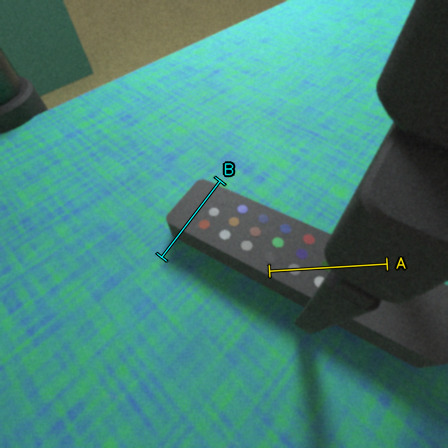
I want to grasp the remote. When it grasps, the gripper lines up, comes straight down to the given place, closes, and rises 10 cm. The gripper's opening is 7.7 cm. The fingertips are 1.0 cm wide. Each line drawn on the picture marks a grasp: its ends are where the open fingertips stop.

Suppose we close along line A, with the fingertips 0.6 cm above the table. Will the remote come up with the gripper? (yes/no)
no
